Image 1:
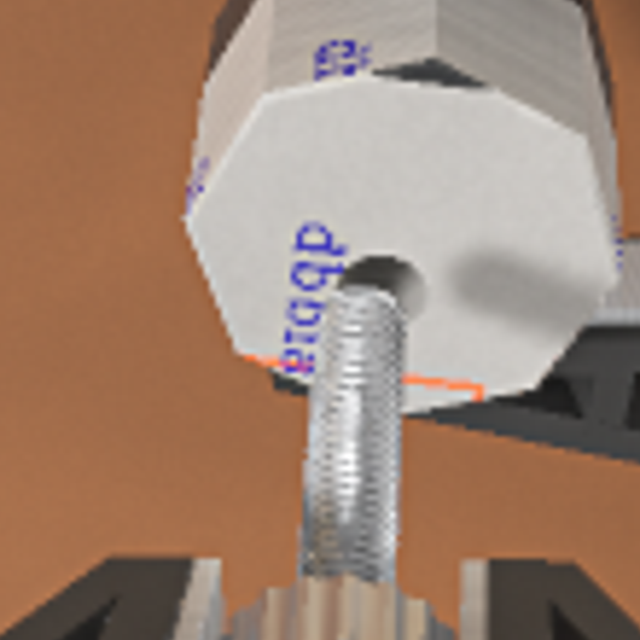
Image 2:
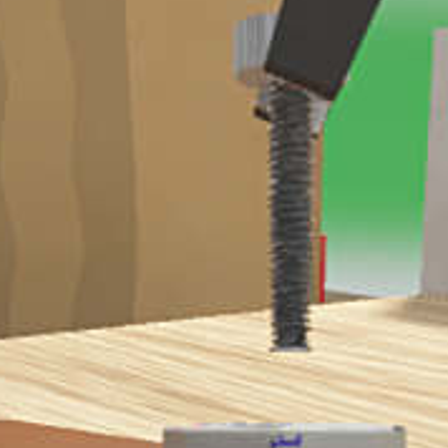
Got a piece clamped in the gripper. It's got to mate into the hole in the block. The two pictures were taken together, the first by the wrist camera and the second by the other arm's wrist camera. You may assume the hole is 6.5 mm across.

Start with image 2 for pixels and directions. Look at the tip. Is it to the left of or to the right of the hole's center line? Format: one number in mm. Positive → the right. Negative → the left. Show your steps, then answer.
Tip at [290, 352], hole at [255, 425]
Gap along the axis ≈ 9.3 mm
Pushed straight in, it lands at [291, 425]
Its miss has a component of 35.5 px to the right
Scale that way ≈ 7.82 px/mm
Offset = 35.5 / 7.82 = 4.5 mm
=> 4.5

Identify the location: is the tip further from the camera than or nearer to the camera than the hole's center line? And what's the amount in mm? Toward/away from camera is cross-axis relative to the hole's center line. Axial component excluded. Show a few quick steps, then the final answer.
Image 2: tip at [290, 352], hole at [255, 425]
Image 1: tip at [362, 320], hole at [381, 293]
Let g be the gap along the axis, d the offset away from image 2's camera, and s the offset to the right in image 2
s ≈ 4.5 mm
In image 2 it looks 9.4 mm out along the axis: 1.0 g + 0.03 d = 9.4
In image 1 it looks -1.2 mm across the axis (right is positive): -1.0 d = -1.2
Solving: g = 9.4 mm, d = 1.2 mm
=> Further, 1.2 mm

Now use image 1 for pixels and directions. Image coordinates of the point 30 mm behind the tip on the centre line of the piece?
[343, 626]

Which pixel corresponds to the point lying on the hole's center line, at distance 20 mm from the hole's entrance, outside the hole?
[371, 476]

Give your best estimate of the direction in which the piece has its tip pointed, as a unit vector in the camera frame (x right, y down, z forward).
[-0.02, -0.70, 0.72]

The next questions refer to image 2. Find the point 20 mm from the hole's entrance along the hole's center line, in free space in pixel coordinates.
[254, 265]

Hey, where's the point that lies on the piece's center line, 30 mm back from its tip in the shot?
[291, 107]

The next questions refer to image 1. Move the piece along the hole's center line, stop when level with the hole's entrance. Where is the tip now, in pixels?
[368, 238]
